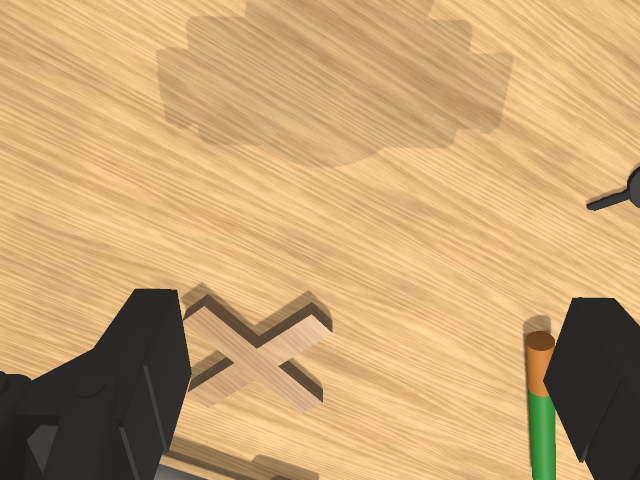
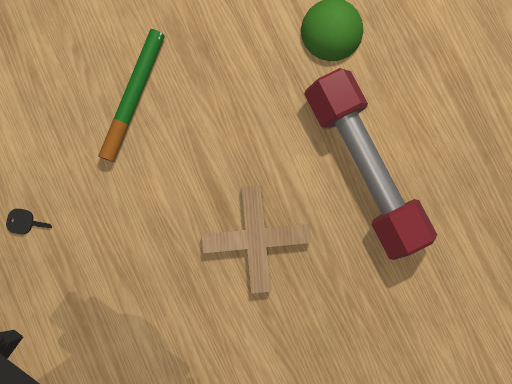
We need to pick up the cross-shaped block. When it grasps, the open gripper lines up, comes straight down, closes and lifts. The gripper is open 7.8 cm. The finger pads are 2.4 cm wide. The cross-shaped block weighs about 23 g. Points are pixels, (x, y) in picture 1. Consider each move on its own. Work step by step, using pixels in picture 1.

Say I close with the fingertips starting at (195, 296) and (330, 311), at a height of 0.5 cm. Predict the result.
Way in: a finger hits the cross-shaped block at (192, 318).
Answer: A finger hits the cross-shaped block on the way in.

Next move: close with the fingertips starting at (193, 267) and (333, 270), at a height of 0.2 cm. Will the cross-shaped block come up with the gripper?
Way in: clear.
Between the pads: nothing. They close 0.8 cm to the side of it.
Answer: No
